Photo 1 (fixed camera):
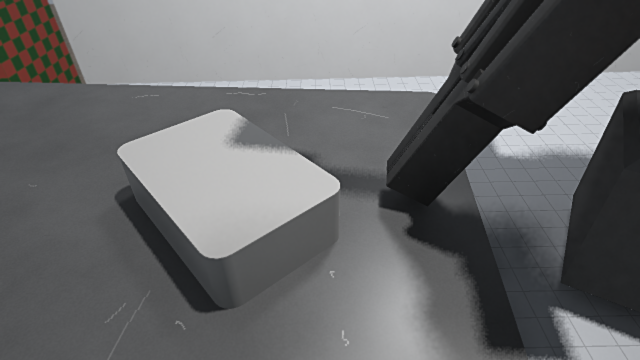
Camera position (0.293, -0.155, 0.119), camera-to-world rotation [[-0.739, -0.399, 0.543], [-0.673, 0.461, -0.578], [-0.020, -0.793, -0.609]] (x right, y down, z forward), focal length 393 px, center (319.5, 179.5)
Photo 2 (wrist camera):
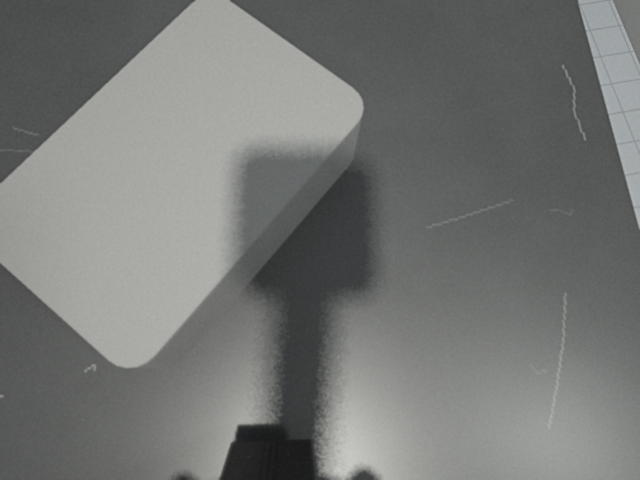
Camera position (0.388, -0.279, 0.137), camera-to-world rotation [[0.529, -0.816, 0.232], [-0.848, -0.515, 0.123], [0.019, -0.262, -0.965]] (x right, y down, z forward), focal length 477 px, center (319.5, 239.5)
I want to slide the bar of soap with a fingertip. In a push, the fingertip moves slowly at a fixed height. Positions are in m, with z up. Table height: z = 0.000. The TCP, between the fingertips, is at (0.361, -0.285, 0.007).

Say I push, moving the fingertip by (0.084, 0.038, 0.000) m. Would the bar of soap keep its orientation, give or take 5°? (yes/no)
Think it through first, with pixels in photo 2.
The push goes from (272, 479) to (320, 143).
In photo 2, it goes mostly up.
The center of mass is at (188, 181). Projected to the push's height, it's at (193, 188).
The push's line passes right of the center of mass.
Pushing up, right of the center of mass, turns it counterclockwise.
Answer: no
